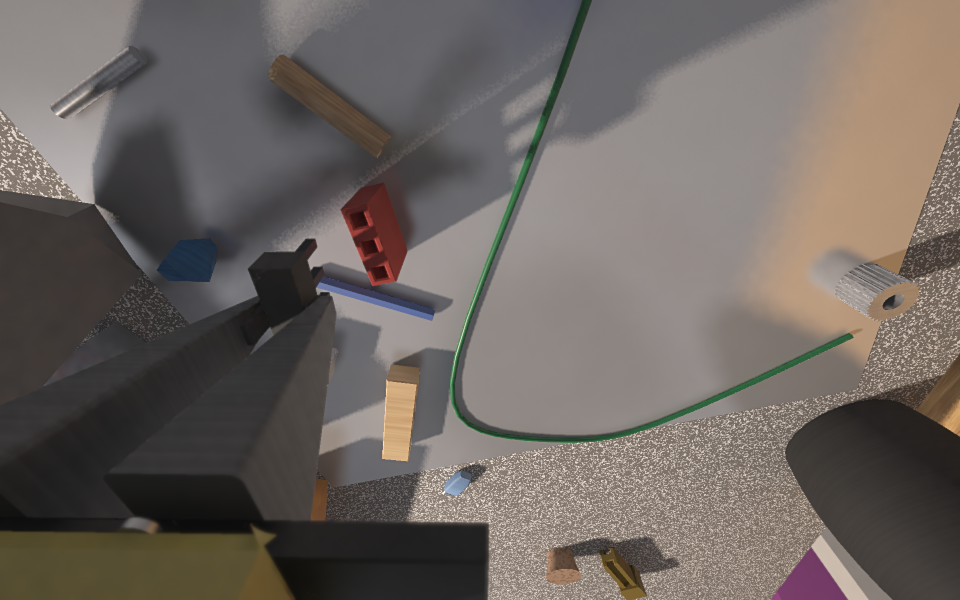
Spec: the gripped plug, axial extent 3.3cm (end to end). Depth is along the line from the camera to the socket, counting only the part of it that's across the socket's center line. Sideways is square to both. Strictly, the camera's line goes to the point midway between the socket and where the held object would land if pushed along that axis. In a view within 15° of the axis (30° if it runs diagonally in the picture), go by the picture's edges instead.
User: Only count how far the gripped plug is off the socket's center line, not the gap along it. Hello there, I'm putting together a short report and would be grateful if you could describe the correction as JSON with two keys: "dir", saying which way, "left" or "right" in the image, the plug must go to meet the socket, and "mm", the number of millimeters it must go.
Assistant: {"dir": "right", "mm": 11}
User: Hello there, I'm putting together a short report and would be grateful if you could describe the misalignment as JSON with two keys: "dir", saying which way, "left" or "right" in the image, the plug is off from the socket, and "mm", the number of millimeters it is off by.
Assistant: {"dir": "left", "mm": 11}
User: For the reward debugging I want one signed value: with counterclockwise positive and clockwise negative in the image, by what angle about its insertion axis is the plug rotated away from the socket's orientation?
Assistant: -12°
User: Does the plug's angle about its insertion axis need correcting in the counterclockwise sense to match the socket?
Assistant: Yes.
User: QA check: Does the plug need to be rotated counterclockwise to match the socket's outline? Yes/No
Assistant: Yes
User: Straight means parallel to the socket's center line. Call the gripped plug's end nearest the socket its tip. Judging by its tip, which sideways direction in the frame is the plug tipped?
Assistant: Left
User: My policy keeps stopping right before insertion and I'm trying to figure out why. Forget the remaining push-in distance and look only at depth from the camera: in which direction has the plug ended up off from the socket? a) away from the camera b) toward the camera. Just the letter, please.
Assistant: a
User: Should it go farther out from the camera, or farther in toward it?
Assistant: Farther in toward the camera, 17 mm.
